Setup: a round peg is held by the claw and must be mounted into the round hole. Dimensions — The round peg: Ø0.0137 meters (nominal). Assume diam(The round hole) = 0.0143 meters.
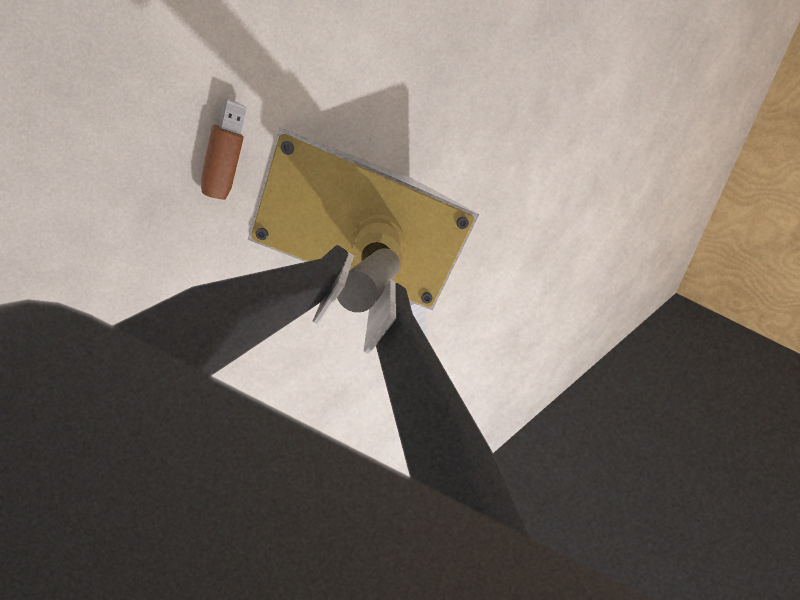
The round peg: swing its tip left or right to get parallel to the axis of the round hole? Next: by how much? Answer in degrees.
10° left

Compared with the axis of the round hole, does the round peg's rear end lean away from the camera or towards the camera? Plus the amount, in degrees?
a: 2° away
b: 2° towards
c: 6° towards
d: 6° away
c

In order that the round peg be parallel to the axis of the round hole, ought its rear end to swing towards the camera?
No

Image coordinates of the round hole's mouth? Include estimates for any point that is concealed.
(376, 257)

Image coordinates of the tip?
(384, 263)

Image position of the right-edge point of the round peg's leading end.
(400, 265)

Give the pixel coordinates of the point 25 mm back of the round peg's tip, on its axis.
(373, 275)

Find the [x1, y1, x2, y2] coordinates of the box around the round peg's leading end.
[369, 248, 400, 279]

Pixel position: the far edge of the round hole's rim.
(375, 272)

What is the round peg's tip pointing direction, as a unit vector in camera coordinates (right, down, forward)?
[0.14, -0.26, 0.95]

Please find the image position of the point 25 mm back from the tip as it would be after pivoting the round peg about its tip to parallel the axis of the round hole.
(383, 283)

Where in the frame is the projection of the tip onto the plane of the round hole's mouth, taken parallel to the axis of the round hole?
(385, 260)
